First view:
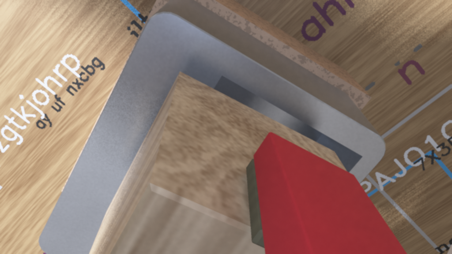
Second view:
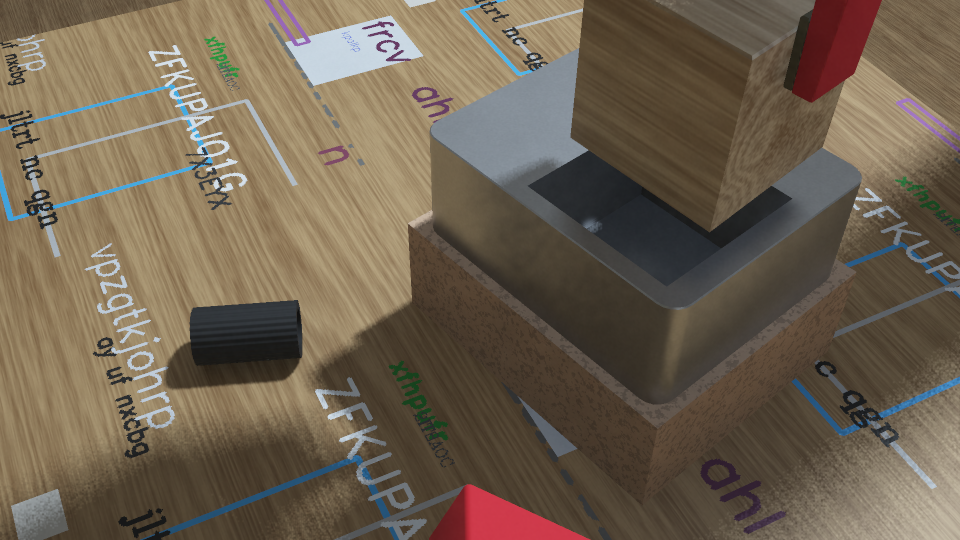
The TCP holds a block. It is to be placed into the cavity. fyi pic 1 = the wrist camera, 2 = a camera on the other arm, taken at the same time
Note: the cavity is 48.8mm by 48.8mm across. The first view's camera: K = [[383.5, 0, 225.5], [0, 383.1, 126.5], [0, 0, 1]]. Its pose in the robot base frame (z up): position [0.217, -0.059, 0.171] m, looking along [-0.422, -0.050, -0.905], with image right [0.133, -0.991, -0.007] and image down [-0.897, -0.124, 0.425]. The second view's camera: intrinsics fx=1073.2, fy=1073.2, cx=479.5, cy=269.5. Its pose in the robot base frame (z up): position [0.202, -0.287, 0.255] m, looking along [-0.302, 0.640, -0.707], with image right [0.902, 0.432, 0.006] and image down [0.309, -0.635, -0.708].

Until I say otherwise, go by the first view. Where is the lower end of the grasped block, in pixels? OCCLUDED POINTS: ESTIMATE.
(217, 180)

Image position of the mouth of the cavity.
(249, 179)

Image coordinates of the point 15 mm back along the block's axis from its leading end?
(218, 213)

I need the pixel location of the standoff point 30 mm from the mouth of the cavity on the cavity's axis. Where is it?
(255, 249)

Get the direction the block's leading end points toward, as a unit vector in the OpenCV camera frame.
[-0.04, -0.40, 0.91]

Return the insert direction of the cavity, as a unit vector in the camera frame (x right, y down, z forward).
[0.01, -0.42, 0.91]

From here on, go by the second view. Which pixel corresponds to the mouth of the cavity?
(659, 192)

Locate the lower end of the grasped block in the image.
(695, 143)

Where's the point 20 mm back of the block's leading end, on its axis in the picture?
(709, 82)

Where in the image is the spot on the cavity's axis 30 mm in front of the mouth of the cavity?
(674, 98)

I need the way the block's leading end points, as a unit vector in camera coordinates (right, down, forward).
[-0.01, 0.67, 0.74]

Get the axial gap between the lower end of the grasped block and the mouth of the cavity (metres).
0.0105

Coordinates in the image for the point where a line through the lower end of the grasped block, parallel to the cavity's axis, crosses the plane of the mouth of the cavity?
(690, 174)

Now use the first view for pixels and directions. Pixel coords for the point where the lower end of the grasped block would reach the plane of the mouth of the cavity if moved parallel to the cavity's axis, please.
(218, 161)

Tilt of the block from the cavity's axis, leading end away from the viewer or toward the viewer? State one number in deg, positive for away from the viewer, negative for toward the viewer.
+1

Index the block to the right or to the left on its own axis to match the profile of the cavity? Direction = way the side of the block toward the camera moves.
Right

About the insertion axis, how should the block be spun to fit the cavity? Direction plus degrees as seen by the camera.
CW 2°

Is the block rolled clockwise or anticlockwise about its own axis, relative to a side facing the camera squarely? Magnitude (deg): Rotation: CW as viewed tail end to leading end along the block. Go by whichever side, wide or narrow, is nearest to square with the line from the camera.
30° clockwise

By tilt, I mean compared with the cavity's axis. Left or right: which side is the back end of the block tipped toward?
Right

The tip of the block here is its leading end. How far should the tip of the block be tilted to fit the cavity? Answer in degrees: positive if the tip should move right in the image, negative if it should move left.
+3°

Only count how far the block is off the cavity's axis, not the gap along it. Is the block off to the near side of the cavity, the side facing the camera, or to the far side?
near

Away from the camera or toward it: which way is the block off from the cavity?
toward

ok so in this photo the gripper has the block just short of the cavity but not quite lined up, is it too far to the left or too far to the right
too far to the left

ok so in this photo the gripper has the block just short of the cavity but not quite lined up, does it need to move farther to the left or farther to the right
farther to the right

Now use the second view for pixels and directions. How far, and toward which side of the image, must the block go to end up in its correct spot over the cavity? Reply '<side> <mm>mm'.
left 7.1mm

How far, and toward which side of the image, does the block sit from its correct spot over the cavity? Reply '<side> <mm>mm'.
right 7.1mm
